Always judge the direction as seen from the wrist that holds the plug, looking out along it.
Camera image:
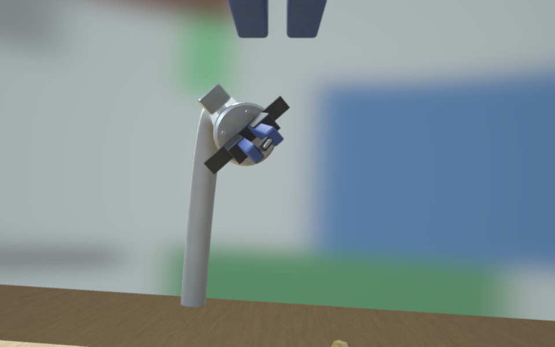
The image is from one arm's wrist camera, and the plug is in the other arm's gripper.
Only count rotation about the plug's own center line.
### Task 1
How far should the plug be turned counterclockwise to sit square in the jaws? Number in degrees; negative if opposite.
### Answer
9
